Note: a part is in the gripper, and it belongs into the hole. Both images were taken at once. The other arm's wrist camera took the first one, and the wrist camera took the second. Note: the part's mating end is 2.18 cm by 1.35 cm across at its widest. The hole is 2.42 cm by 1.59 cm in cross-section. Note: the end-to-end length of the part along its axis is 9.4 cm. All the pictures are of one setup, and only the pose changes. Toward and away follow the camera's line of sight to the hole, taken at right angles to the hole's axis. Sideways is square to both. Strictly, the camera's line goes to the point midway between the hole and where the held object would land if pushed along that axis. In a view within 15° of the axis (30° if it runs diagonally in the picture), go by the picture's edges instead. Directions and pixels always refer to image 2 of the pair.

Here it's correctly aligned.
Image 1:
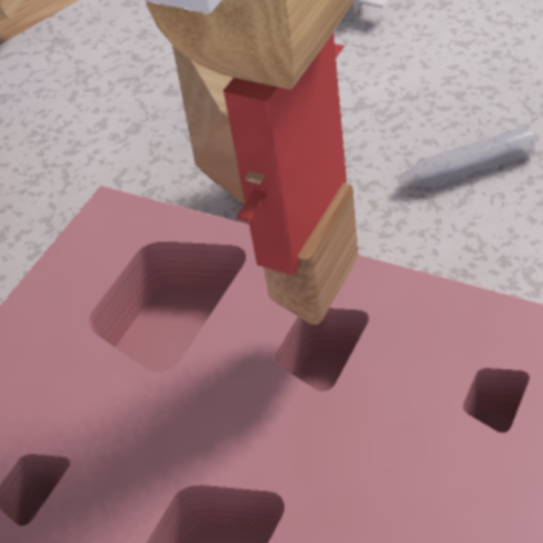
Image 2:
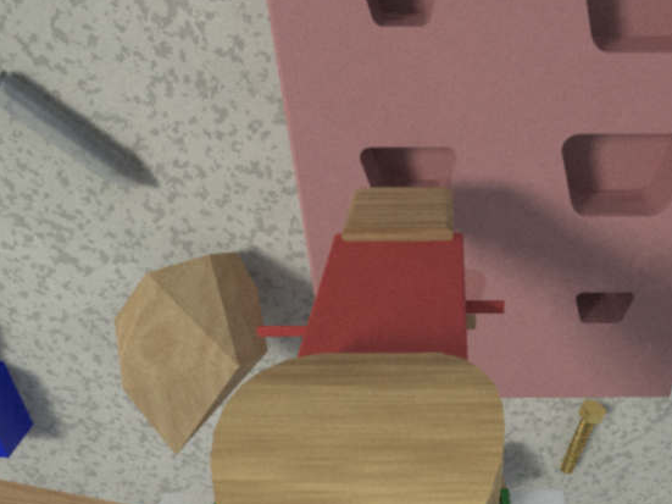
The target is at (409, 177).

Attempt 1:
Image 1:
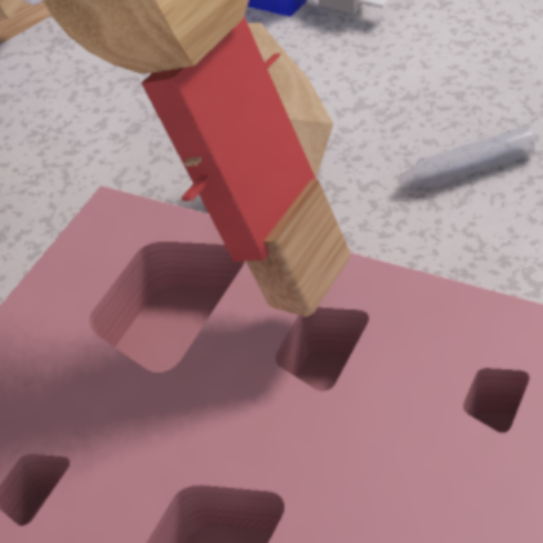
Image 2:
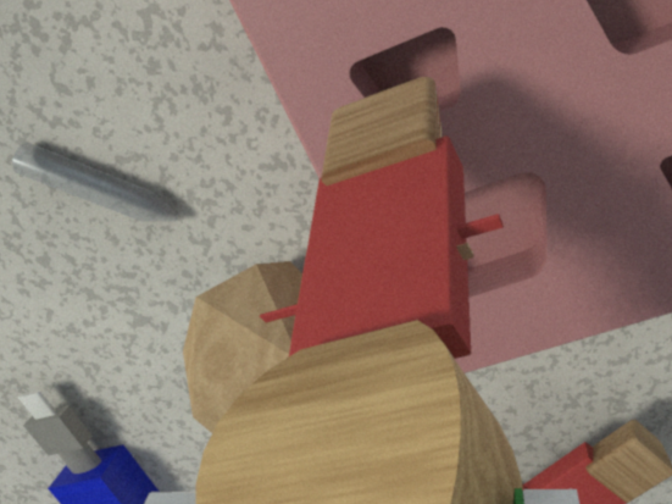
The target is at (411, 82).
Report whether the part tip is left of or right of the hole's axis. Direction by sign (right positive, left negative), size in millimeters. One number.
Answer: -2
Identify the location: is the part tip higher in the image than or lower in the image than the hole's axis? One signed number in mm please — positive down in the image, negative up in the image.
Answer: 4
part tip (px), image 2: (394, 119)
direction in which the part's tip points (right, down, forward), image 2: [-0.02, -0.80, 0.60]
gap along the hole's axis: 14 mm

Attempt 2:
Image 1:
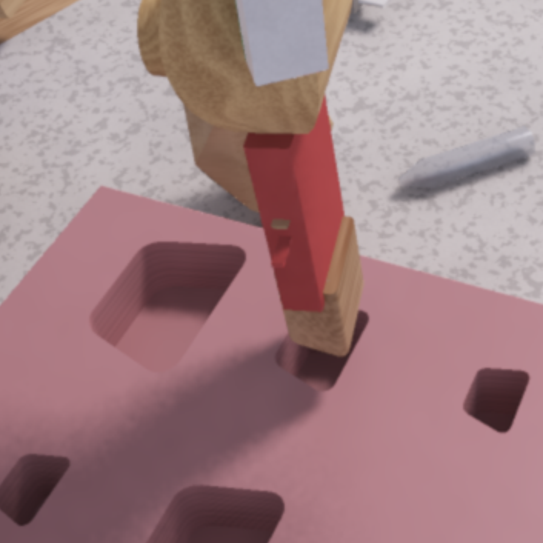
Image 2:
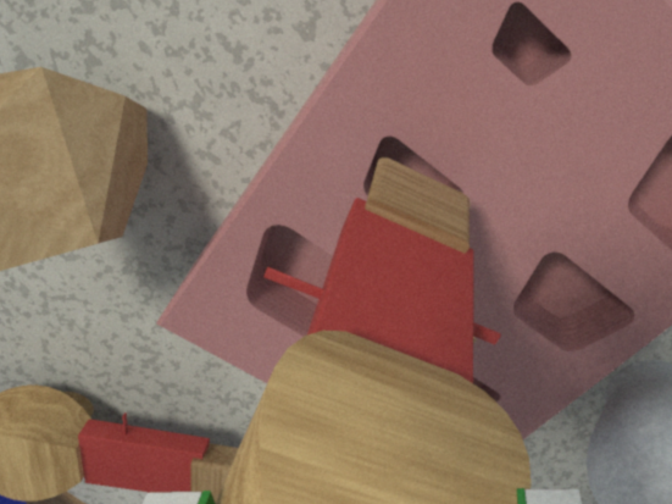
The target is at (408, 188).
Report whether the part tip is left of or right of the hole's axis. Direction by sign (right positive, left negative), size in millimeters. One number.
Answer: 2
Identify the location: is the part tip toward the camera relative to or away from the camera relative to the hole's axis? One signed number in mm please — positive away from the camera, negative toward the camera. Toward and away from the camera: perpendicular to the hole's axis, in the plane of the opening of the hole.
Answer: -2
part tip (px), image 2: (415, 200)
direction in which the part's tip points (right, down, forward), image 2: [0.02, -0.63, 0.78]
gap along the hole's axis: 10 mm

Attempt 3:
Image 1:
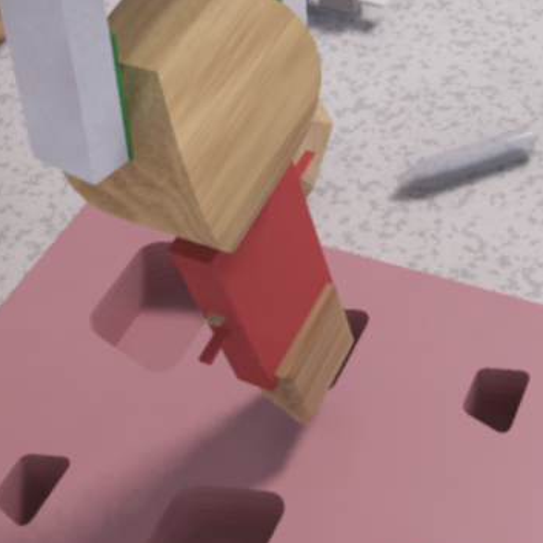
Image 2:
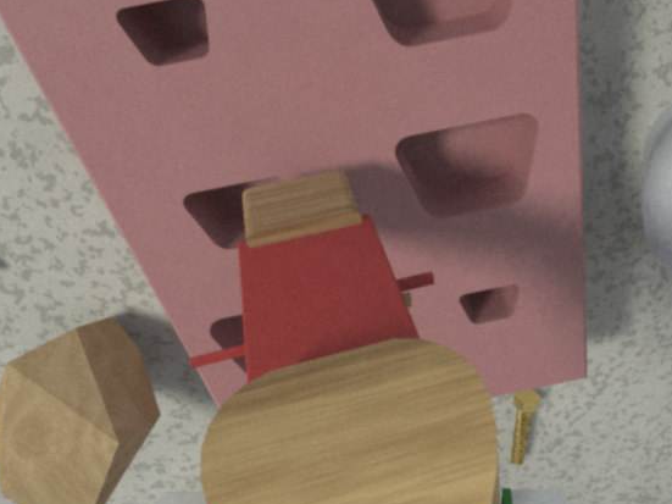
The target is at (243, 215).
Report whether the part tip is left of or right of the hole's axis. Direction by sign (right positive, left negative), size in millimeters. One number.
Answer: 11
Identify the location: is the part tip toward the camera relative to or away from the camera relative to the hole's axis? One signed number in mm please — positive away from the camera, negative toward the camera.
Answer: -12
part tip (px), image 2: (300, 205)
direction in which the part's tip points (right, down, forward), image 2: [-0.30, -0.60, 0.74]
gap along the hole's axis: 11 mm

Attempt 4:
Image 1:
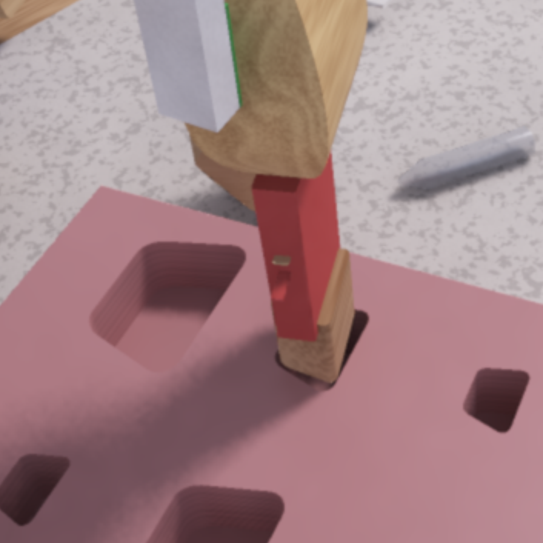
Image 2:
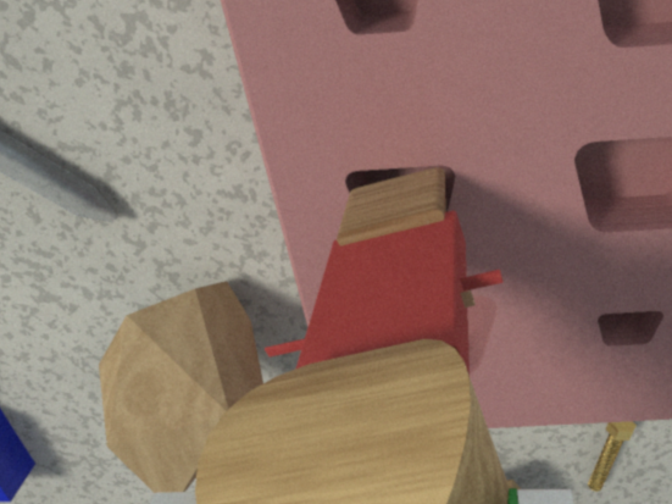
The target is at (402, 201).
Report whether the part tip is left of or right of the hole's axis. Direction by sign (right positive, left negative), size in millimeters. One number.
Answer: 0
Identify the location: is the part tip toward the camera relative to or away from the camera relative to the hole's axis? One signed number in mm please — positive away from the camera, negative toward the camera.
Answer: 0
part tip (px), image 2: (404, 203)
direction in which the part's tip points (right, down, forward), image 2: [0.00, -0.62, 0.79]
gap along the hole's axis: 0 mm

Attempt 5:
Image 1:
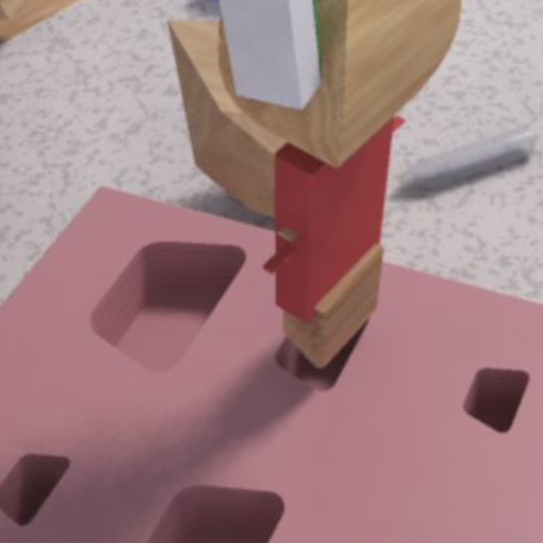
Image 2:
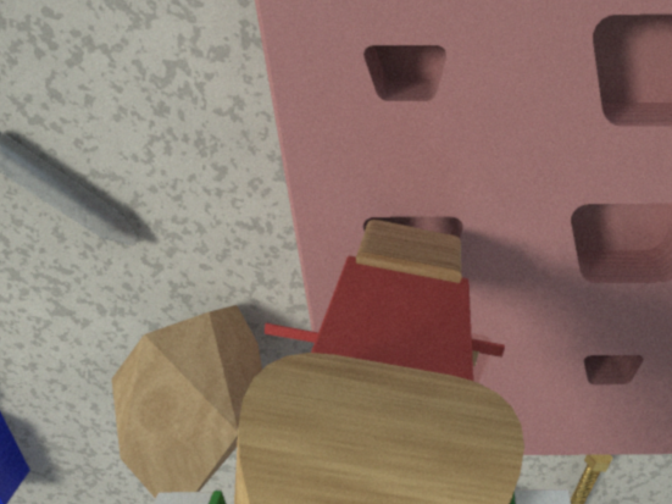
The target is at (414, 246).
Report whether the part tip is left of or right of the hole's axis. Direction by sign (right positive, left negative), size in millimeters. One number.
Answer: -1
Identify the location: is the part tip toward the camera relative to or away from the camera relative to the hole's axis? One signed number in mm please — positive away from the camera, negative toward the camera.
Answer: -2
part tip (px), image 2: (410, 253)
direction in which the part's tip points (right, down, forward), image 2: [0.00, -0.49, 0.87]
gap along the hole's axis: 7 mm
